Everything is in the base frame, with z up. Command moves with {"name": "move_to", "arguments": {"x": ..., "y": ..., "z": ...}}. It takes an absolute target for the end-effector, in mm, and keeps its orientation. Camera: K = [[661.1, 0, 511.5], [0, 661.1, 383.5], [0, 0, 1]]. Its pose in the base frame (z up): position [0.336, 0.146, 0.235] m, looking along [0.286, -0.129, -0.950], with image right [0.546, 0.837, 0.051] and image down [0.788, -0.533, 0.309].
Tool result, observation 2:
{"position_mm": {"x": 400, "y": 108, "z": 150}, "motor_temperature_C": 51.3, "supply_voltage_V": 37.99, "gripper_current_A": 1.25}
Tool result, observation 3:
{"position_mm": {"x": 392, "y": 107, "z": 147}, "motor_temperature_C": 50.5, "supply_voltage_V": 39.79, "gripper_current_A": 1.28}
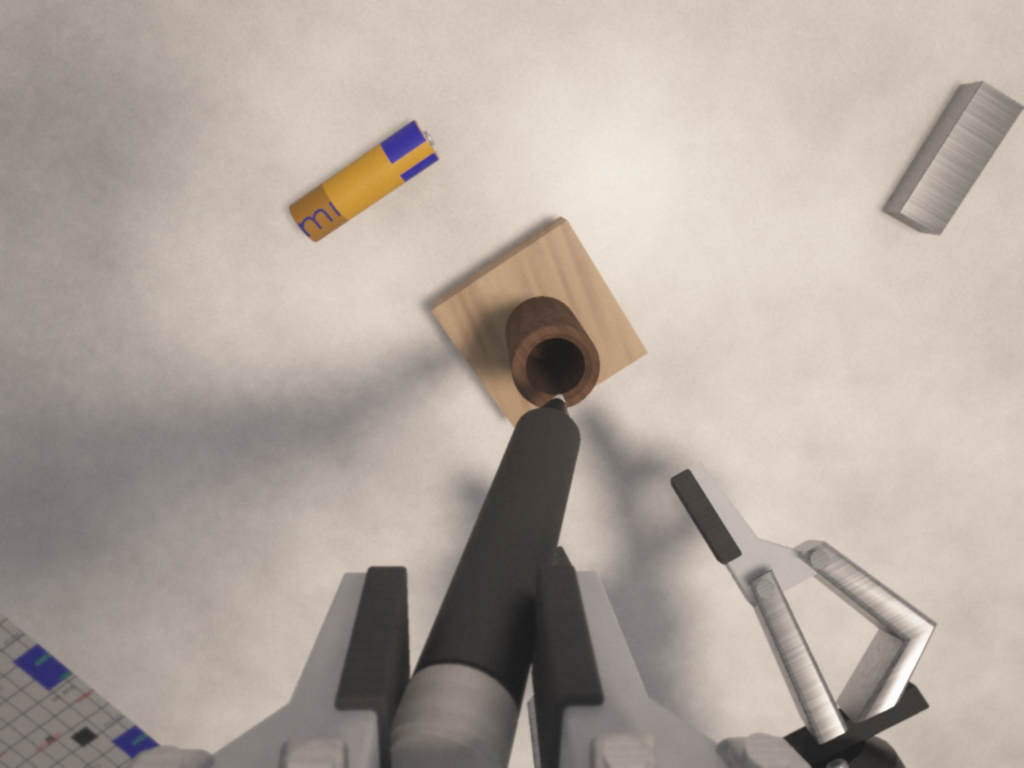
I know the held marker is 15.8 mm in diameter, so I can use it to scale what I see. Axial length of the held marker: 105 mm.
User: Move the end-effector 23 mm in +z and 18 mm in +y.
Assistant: {"name": "move_to", "arguments": {"x": 392, "y": 125, "z": 170}}
